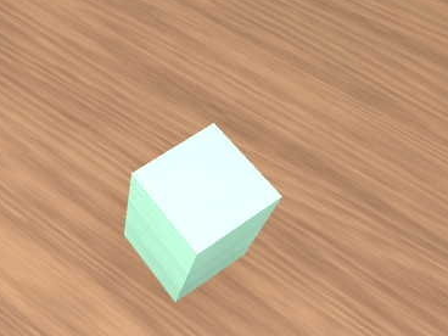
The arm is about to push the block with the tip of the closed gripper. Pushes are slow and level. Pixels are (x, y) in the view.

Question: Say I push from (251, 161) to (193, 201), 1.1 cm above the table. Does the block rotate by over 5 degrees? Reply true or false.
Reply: true

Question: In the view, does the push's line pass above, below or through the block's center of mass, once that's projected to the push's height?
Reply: Above it

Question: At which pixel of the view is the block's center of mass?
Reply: (193, 218)

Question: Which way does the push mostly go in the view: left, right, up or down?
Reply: left
